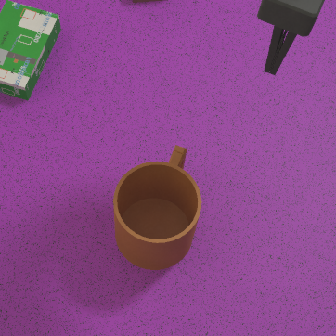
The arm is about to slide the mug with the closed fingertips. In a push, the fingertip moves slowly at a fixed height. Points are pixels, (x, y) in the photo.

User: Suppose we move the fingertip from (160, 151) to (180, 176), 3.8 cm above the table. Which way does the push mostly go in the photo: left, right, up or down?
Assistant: down

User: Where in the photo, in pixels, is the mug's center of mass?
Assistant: (157, 215)

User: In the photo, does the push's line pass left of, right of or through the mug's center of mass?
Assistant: Right of it

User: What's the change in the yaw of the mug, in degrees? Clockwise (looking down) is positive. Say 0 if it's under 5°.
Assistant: 18
